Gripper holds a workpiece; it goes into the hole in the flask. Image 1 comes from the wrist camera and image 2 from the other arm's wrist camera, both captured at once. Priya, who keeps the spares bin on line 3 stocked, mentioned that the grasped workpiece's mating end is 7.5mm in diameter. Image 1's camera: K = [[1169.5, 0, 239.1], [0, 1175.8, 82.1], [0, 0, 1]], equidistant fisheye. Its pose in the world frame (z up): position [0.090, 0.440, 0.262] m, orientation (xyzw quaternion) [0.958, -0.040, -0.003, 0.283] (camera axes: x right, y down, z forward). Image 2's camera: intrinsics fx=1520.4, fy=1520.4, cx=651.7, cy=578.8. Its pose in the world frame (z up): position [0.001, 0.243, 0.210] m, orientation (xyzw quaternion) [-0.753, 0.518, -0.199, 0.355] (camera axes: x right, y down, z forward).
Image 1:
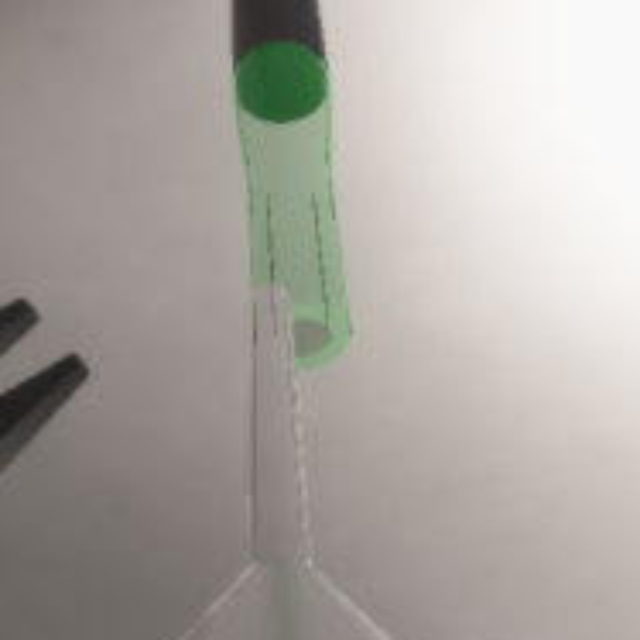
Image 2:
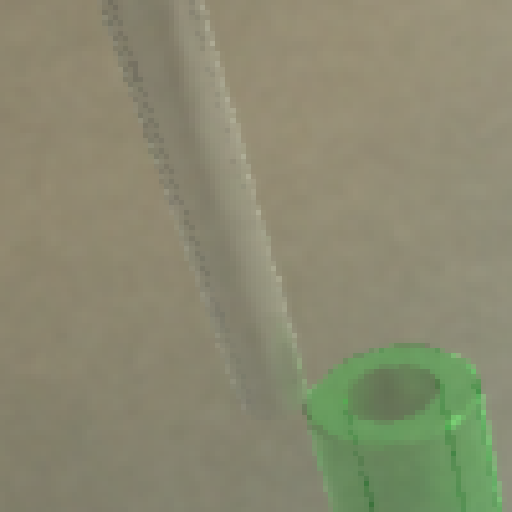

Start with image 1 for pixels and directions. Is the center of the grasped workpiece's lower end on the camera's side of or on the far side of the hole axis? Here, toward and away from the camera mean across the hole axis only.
camera's side
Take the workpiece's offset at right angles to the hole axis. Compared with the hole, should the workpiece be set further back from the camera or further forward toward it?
Further back
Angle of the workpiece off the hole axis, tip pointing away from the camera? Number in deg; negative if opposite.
1
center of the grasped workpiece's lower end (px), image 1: (270, 298)
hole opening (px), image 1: (302, 338)
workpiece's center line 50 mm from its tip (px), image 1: (280, 580)
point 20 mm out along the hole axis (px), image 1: (310, 437)
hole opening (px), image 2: (392, 392)
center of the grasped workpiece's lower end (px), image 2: (275, 398)
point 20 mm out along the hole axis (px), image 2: (345, 182)
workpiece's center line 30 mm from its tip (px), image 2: (171, 67)
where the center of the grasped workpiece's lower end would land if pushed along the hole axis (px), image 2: (276, 401)
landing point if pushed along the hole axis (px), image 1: (270, 296)
